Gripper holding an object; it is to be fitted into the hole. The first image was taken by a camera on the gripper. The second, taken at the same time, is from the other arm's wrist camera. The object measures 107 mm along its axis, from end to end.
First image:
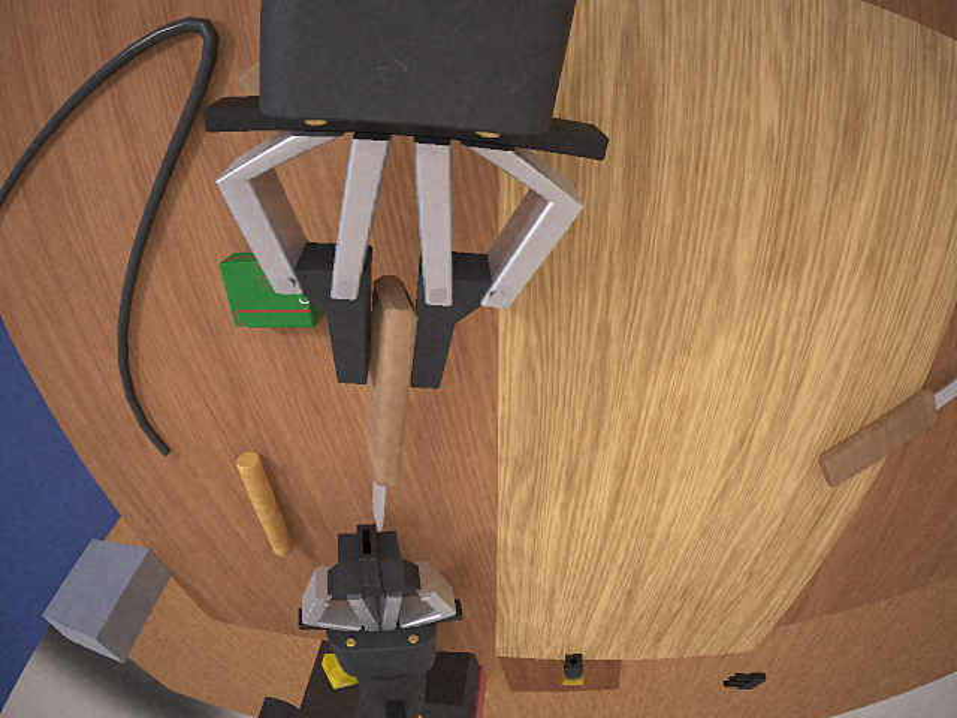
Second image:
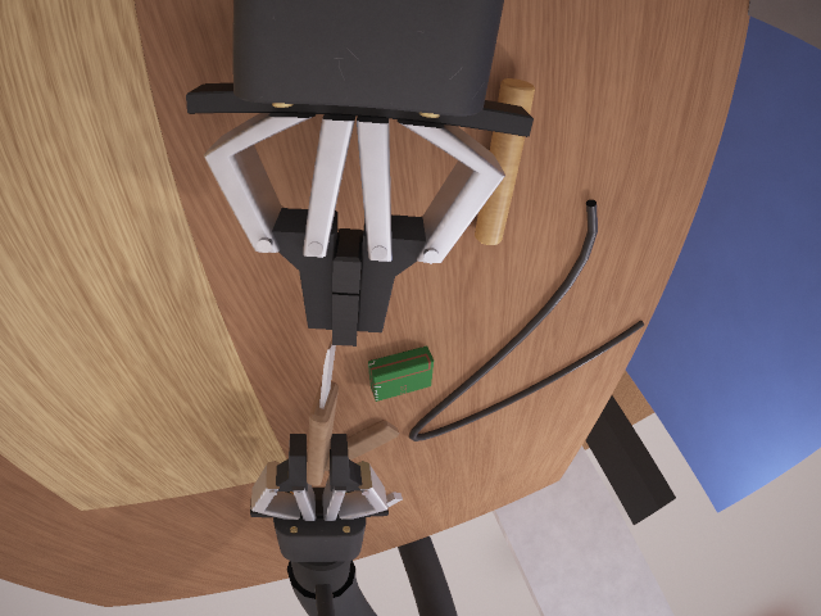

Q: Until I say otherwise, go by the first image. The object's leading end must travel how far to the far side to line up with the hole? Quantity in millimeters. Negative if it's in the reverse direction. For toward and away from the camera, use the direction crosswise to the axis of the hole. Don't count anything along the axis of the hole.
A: -2

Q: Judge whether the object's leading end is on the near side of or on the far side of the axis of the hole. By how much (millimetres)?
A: 2 mm to the far side

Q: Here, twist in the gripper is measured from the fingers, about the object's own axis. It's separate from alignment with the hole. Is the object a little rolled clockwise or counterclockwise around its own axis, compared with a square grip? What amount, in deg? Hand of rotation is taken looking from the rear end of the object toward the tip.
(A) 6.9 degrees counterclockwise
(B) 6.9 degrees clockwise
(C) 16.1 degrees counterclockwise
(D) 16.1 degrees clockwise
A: C

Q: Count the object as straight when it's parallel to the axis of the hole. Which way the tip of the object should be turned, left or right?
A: It should be turned to the right.

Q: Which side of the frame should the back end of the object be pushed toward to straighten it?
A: Left

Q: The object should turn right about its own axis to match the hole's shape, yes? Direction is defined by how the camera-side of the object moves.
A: No

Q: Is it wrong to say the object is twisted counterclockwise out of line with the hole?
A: No

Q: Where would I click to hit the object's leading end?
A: (377, 522)

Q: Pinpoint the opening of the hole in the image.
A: (366, 541)

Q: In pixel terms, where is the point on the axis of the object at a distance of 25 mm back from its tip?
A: (379, 484)

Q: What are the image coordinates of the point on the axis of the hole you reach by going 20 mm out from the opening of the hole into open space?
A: (362, 514)

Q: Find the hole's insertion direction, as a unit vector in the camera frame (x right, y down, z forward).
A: [-0.09, 0.80, 0.59]

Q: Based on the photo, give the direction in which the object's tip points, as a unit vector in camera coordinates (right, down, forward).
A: [-0.18, 0.80, 0.57]

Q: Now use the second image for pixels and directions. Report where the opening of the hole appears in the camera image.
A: (345, 328)

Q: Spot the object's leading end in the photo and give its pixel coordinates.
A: (331, 341)

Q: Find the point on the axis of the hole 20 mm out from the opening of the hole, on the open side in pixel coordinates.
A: (344, 364)

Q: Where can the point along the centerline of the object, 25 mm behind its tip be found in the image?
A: (326, 382)

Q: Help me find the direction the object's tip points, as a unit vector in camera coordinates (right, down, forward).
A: [0.22, -0.74, -0.64]

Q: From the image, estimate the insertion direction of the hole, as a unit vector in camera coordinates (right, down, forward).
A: [0.13, -0.75, -0.65]

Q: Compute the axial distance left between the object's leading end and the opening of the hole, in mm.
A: 10

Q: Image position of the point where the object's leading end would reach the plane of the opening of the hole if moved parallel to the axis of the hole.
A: (331, 322)

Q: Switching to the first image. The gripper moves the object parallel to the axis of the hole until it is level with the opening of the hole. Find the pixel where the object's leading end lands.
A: (378, 535)

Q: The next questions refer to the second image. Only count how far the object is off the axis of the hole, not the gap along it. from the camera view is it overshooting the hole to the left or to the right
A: to the left
